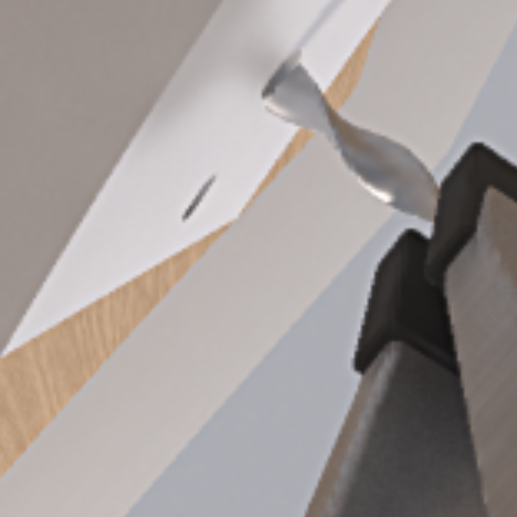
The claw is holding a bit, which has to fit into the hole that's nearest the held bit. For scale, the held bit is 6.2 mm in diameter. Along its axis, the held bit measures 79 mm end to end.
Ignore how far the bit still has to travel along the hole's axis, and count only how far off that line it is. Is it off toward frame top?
No

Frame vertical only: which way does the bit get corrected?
Toward the top

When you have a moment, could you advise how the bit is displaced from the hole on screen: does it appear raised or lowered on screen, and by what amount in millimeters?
Lowered, 1 mm

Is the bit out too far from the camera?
No

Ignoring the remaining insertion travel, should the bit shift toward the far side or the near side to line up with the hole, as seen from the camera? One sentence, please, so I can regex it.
It should shift toward the far side.

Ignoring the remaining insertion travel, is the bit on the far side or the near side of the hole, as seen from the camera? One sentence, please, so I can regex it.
It is on the near side.
